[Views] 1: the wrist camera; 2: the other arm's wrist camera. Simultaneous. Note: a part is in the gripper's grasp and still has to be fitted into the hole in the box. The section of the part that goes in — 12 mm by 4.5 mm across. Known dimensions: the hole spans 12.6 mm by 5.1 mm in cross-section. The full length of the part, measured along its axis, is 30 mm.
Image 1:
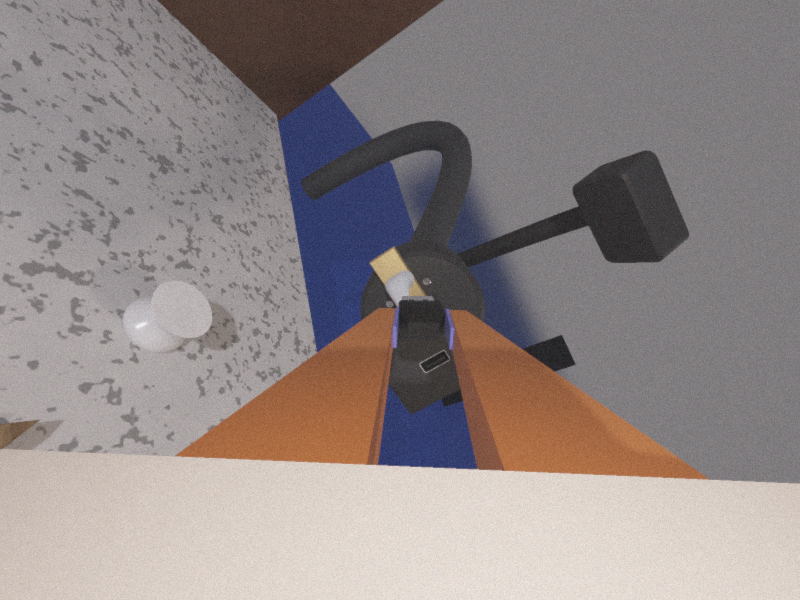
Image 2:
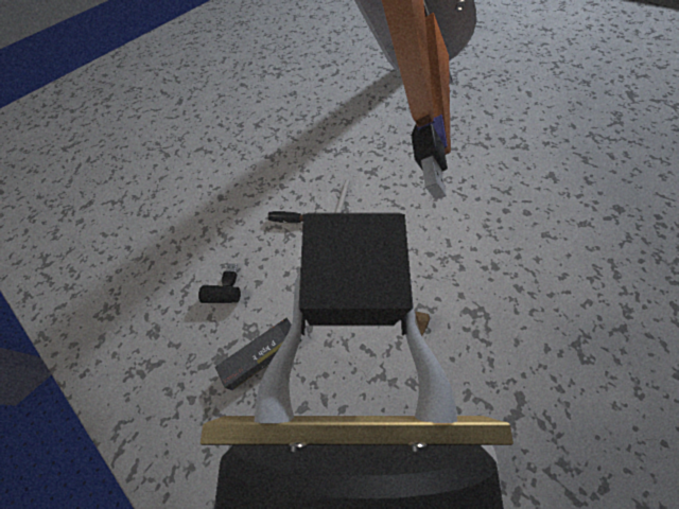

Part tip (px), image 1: (417, 301)
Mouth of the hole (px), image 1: (434, 361)
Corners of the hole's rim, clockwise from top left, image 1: (419, 363), (444, 350), (450, 359), (425, 372)
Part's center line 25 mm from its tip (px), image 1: (422, 325)
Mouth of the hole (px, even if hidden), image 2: (354, 227)
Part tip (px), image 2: (436, 192)
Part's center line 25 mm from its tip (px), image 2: (427, 138)
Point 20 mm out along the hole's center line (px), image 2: (353, 184)
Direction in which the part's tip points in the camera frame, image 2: [0.04, 0.94, -0.33]
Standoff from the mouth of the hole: 10 mm
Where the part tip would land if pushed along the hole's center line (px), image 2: (439, 215)
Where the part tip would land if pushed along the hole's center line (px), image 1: (417, 294)
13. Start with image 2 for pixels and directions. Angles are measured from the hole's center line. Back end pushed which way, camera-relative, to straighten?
Away from the camera.
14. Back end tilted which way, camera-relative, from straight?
Toward the camera.
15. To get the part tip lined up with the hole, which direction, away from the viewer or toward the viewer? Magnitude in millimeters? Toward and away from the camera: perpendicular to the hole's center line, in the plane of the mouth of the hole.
Away, 4 mm
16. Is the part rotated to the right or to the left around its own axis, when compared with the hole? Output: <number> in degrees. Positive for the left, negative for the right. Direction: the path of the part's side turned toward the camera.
34
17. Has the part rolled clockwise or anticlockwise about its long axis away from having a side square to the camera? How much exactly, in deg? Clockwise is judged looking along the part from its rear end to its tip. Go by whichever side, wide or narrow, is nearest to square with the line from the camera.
Clockwise, 13°
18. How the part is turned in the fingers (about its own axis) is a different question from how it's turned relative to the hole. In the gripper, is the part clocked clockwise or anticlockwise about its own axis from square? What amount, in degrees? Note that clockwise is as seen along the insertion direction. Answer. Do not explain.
0°
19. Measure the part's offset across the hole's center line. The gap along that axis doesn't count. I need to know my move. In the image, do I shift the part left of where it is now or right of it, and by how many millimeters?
Left of it, 32 mm
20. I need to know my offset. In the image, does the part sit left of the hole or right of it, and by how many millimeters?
Right of it, 32 mm
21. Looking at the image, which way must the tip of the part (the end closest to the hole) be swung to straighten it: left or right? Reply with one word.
left
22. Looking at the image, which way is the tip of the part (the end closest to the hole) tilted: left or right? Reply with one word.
right
